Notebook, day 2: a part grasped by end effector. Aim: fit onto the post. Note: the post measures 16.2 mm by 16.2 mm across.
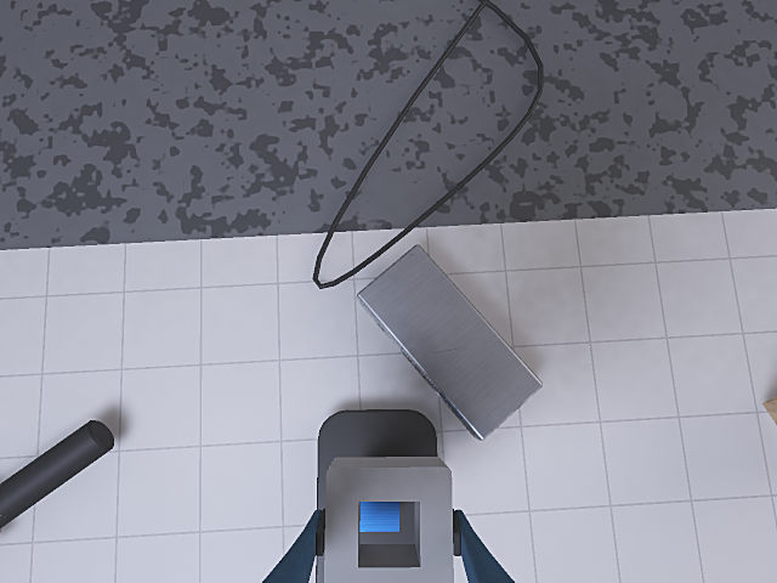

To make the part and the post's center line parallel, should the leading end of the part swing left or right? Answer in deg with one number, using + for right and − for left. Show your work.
Leading end at (387, 515)
20 mm back along its center line: (389, 534)
If it were straight, that would be at (387, 534)
The difference has a component of 1.3 px right
At about 3.74 px/mm, that's 1.3 / 3.74 = 0.3 mm
Its rear end leans asin(0.3 / 20) = 1° that way, so its leading end points left
Final answer: 1
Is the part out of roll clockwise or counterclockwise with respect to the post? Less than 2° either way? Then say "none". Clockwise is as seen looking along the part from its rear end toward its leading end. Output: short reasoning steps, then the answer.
Across its leading end, its midline runs from (331, 515) to (443, 514)
Matched to the post, that would run from (331, 516) to (443, 514)
So it's rolled about 1° clockwise
Final answer: none
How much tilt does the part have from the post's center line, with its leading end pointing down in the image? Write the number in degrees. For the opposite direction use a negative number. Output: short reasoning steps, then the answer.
Leading end at (387, 515)
20 mm back along its center line: (389, 534)
If it were straight, that would be at (387, 534)
The difference has a component of 0.1 px down in the image
At about 3.99 px/mm, that's 0.1 / 3.99 = 0.0 mm
Its rear end leans asin(0.0 / 20) = 0° that way
Final answer: 0
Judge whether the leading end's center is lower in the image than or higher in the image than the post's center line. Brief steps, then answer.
Leading end at (387, 515), post at (375, 506)
Gap along the axis ≈ 21.4 mm
Pushed straight on, it lands at (387, 499)
Its miss has a component of 7.1 px up in the image
Scale that way ≈ 3.05 px/mm
Offset = 7.1 / 3.05 = 2.3 mm
Final answer: higher
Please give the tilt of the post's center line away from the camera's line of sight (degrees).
13
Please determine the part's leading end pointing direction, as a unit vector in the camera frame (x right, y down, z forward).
[-0.03, 0.17, 0.98]
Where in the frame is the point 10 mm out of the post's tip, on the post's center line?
(375, 513)
